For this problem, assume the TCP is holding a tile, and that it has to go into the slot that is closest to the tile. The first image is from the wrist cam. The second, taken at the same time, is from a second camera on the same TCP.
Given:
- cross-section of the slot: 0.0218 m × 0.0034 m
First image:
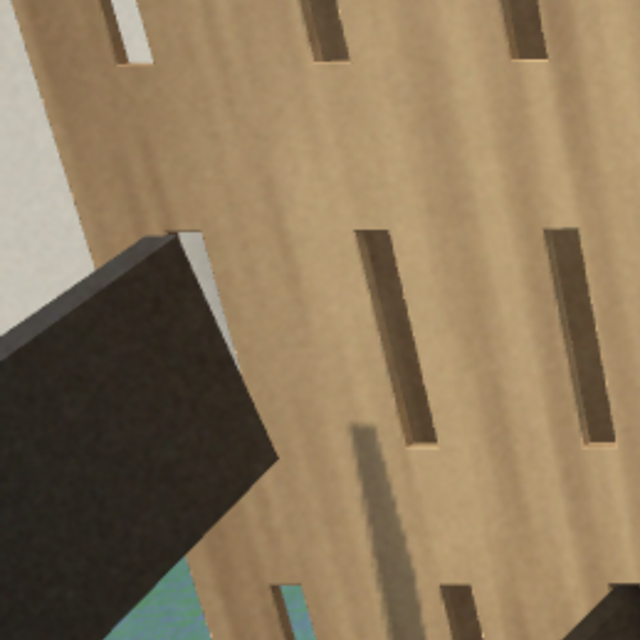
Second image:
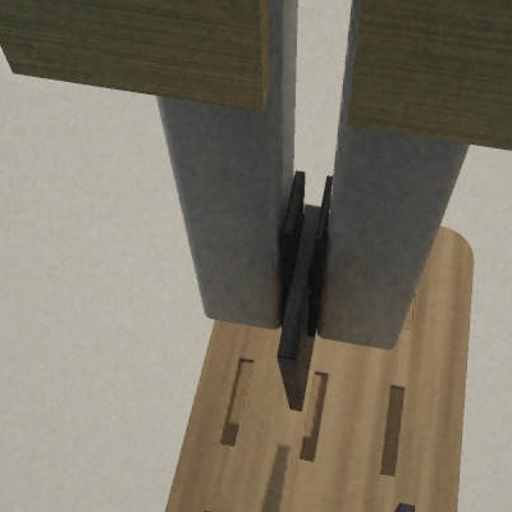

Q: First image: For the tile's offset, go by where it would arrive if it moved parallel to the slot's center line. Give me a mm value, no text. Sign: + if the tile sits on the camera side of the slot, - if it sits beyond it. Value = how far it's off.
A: -2.4
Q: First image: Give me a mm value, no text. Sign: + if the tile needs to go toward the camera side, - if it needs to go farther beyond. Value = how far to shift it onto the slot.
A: 2.4
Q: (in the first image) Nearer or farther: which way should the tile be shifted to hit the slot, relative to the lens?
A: Nearer
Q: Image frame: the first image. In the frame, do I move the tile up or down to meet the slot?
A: down
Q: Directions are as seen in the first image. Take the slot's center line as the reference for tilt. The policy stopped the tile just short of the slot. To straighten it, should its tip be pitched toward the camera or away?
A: Its tip should be pitched away from the camera.
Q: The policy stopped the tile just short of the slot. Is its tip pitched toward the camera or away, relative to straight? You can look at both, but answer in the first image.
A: Its tip is pitched toward the camera.
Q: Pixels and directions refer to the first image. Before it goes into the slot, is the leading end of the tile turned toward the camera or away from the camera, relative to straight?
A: toward
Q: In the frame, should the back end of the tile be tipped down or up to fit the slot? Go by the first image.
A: up
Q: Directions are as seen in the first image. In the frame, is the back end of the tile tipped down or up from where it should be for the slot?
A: down
